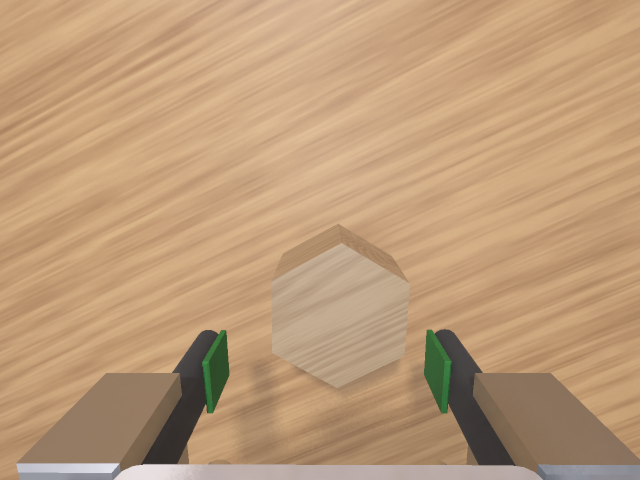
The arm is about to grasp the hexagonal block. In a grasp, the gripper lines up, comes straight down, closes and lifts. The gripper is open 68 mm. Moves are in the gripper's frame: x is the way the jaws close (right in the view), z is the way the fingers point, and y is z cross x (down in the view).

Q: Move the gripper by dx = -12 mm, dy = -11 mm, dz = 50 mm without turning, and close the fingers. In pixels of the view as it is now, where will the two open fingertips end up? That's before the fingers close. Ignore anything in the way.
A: (227, 276) and (371, 275)

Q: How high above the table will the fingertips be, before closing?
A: 10 mm

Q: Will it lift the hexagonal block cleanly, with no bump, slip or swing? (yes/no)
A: no

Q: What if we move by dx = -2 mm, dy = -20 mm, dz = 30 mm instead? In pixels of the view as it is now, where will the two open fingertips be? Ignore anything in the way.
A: (239, 270) and (403, 269)

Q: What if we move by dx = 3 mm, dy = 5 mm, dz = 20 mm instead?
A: (249, 339) and (418, 338)

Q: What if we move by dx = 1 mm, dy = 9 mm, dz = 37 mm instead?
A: (252, 326) and (403, 326)

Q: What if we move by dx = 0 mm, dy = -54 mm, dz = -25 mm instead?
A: (188, 210) and (463, 208)
